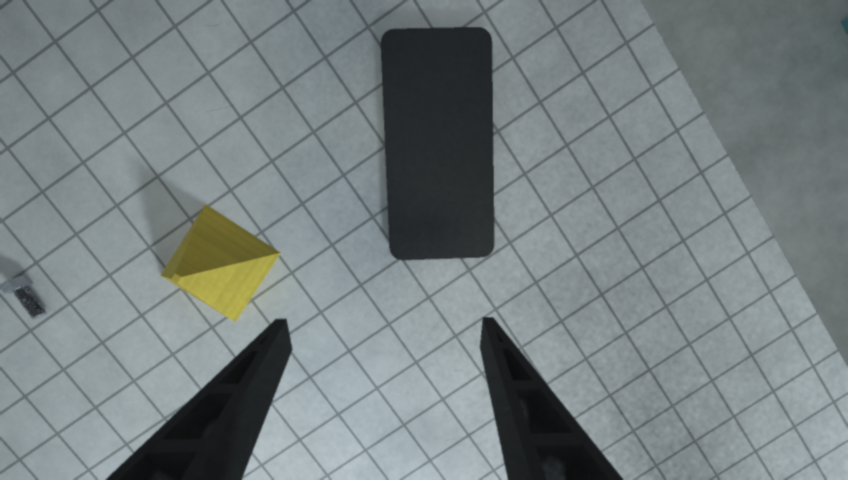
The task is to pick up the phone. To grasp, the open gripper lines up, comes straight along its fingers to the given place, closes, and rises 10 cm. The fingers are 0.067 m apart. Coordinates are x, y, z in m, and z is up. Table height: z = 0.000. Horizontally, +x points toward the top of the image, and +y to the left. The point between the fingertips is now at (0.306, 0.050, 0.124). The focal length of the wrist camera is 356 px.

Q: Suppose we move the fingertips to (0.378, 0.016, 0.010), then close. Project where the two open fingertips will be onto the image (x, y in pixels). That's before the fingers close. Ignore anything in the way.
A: (399, 162) and (502, 162)

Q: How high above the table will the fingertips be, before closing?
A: 0.010 m

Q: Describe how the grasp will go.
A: A finger hits the phone on the way in.

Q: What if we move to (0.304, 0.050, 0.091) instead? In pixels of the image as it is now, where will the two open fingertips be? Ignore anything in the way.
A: (316, 311) and (467, 310)

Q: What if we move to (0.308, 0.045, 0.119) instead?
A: (308, 322) and (491, 320)

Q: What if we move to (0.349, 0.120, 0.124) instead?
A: (72, 210) and (277, 210)

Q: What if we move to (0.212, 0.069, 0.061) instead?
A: (301, 458) and (423, 456)

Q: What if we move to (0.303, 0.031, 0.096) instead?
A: (358, 316) and (513, 315)

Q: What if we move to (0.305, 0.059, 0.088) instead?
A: (298, 307) and (447, 306)

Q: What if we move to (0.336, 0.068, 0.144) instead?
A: (199, 258) and (435, 257)

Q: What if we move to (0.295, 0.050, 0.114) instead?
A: (302, 351) and (477, 349)
